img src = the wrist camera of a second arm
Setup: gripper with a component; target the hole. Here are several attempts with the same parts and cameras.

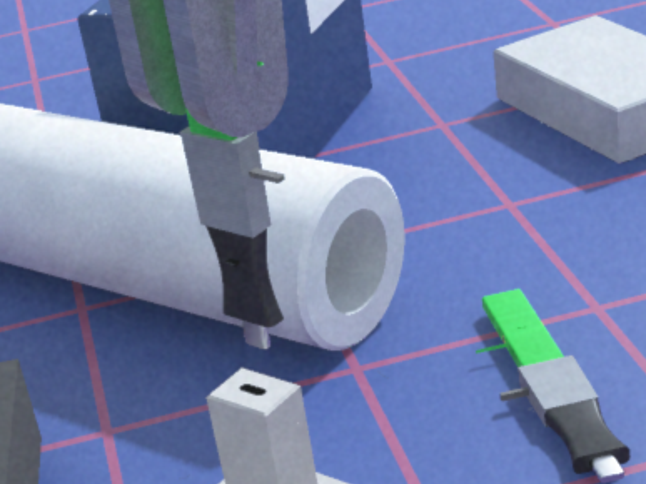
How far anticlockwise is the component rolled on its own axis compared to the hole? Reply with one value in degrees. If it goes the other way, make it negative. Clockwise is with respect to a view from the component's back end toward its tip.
-2
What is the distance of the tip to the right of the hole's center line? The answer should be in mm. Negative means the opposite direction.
2.0
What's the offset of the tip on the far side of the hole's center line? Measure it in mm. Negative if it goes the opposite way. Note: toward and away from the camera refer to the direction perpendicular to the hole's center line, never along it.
-2.0
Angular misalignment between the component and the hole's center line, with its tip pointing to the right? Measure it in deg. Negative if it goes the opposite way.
0
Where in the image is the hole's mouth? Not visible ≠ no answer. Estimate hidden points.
(252, 389)
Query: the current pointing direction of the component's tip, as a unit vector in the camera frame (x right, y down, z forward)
[0.16, 0.84, 0.52]

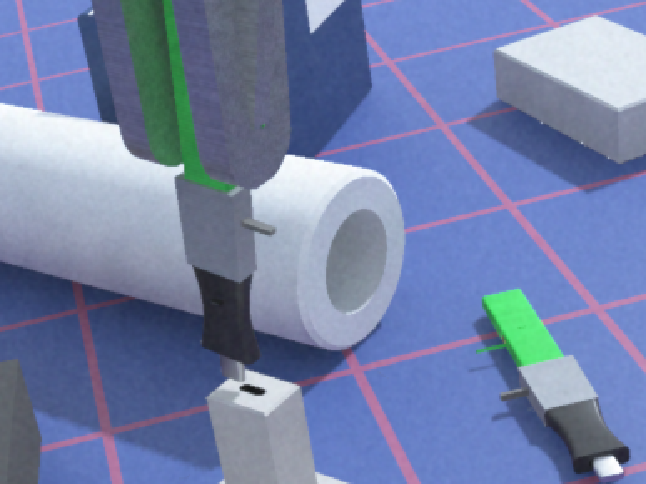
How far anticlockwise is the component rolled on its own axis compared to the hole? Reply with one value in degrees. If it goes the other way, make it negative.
0
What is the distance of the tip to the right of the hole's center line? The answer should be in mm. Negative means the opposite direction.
-2.2
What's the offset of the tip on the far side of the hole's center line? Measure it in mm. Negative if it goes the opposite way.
1.9
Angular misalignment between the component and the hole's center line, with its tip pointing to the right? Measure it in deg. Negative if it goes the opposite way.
-4
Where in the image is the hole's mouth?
(252, 389)
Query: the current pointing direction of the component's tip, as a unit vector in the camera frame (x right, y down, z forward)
[0.07, 0.81, 0.58]

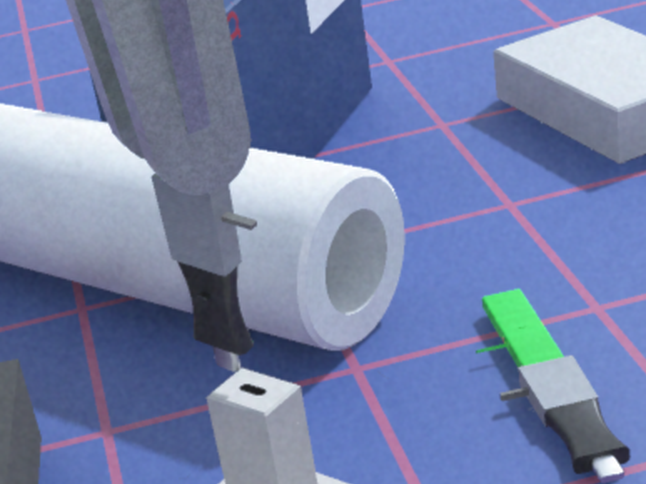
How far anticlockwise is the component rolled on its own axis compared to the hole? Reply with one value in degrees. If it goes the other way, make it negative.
1
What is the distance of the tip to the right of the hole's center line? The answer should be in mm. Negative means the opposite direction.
-2.7
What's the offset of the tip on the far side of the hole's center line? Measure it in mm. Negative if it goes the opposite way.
2.8
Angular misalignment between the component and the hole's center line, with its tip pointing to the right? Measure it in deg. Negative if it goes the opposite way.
0
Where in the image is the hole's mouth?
(252, 389)
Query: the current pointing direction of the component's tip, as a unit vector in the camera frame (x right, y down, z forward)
[0.14, 0.77, 0.62]

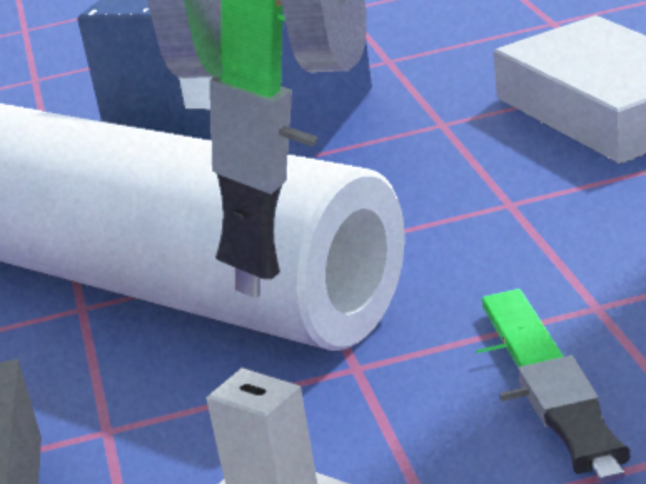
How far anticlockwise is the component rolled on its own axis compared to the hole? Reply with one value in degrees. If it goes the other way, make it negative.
4
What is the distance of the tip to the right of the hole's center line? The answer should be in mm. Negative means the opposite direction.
1.8
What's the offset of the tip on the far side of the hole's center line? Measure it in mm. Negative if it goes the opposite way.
2.0
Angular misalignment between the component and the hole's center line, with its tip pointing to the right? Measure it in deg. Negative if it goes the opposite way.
-9
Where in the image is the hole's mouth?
(252, 389)
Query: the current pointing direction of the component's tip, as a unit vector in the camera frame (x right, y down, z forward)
[-0.02, 0.78, 0.62]

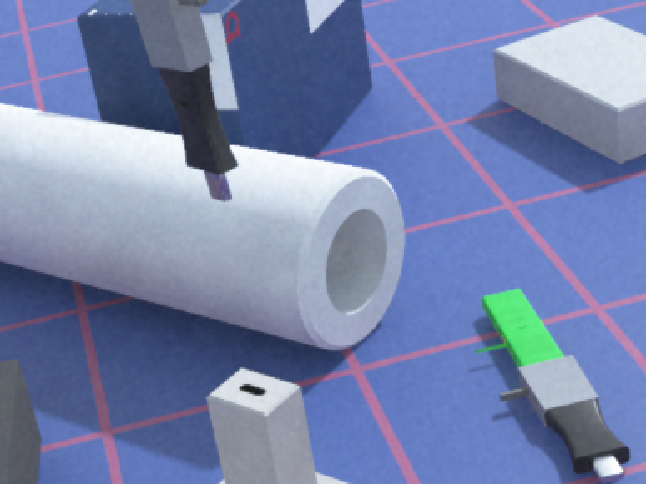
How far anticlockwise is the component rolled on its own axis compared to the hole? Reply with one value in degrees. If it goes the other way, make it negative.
-15
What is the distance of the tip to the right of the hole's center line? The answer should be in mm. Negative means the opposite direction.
0.9
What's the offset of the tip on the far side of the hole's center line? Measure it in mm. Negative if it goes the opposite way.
1.0
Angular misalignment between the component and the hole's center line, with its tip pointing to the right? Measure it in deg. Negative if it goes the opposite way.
5
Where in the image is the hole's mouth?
(252, 389)
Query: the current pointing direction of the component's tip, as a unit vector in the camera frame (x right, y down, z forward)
[0.26, 0.87, 0.43]

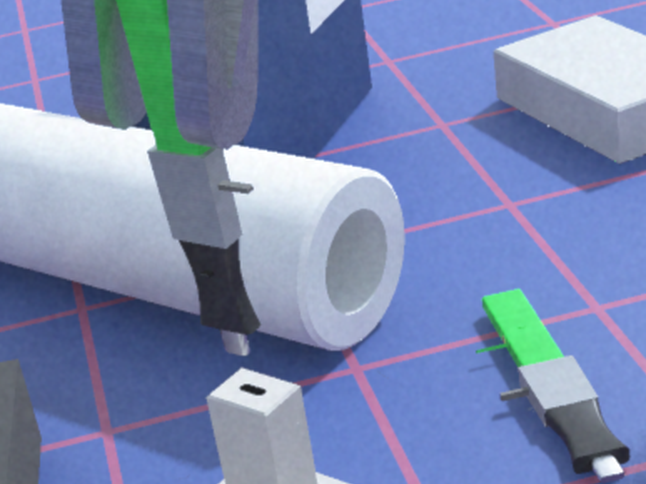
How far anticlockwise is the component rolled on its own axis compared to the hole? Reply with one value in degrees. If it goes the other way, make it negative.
2
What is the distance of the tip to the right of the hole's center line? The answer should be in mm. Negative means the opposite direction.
-1.0
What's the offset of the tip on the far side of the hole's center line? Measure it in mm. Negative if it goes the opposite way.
1.2
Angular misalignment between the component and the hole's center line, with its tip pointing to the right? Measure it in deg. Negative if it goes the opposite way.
3
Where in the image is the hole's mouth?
(252, 389)
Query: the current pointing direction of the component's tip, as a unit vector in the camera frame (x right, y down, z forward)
[0.20, 0.83, 0.53]

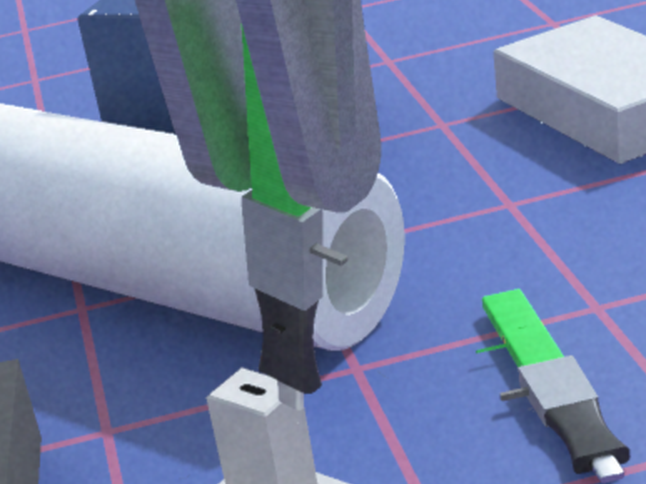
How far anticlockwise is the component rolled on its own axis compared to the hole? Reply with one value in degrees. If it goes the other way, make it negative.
-3
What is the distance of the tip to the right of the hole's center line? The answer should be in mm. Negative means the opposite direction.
4.9
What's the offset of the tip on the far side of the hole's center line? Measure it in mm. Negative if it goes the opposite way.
-9.6
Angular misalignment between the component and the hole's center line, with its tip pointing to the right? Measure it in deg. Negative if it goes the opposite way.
-6
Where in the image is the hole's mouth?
(252, 389)
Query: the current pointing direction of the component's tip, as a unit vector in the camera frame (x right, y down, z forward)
[0.05, 0.79, 0.61]

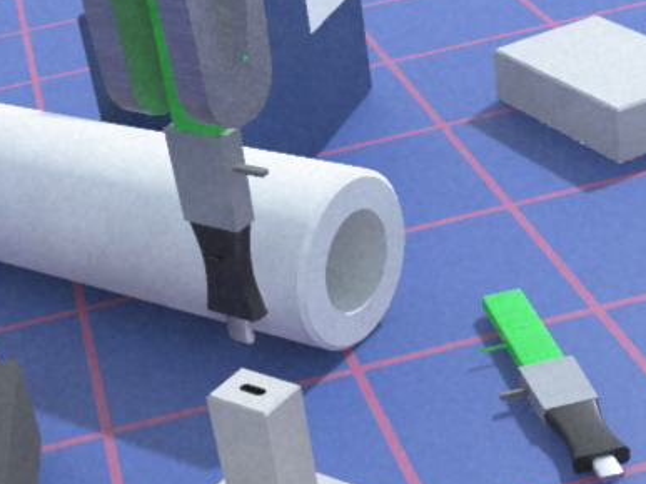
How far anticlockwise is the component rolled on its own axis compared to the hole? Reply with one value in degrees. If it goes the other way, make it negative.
0
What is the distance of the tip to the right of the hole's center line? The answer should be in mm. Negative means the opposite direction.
0.0
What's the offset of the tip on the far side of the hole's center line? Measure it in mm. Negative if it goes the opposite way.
0.0
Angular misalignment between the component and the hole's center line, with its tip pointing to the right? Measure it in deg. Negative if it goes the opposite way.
0
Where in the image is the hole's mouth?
(252, 389)
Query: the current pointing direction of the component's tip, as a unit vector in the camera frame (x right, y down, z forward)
[0.16, 0.84, 0.52]
